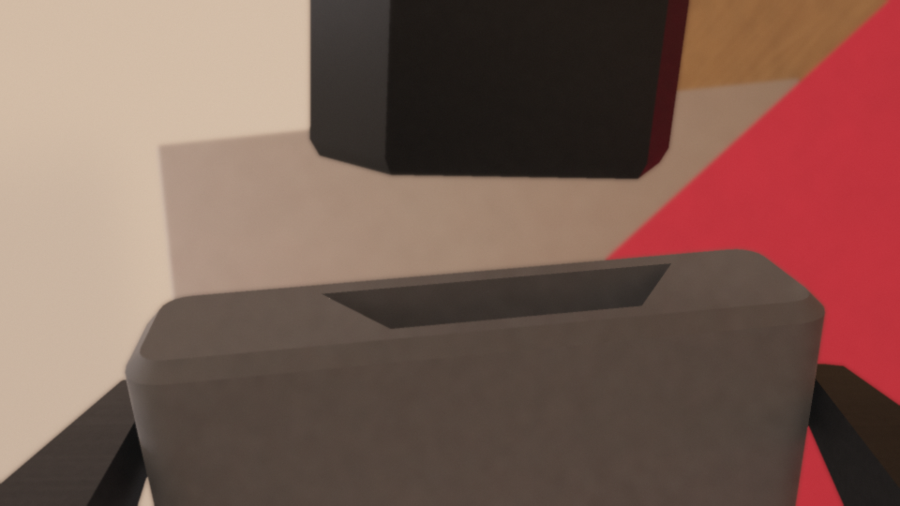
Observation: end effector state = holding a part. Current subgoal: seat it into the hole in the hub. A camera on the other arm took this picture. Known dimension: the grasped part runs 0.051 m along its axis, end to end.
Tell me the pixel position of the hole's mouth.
x=508, y=296

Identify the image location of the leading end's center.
x=506, y=168

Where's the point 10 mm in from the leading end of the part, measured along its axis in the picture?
x=514, y=62

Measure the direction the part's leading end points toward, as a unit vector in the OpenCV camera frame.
[-0.05, 0.95, 0.30]

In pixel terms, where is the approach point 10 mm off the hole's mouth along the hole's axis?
x=507, y=204

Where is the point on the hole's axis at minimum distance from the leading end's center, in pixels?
x=506, y=168

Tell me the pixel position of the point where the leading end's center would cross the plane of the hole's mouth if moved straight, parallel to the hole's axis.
x=508, y=296

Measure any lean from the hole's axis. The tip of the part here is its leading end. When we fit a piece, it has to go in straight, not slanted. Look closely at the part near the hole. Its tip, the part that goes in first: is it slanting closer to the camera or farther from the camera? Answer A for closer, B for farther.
A

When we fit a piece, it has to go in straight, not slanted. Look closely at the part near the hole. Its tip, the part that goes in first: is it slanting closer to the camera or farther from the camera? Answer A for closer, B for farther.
A

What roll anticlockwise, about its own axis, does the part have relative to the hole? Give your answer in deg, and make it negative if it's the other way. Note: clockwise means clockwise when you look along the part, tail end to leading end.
3.1

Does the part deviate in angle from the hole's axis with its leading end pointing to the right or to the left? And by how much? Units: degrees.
Left, 5.1°

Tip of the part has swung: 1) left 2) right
1
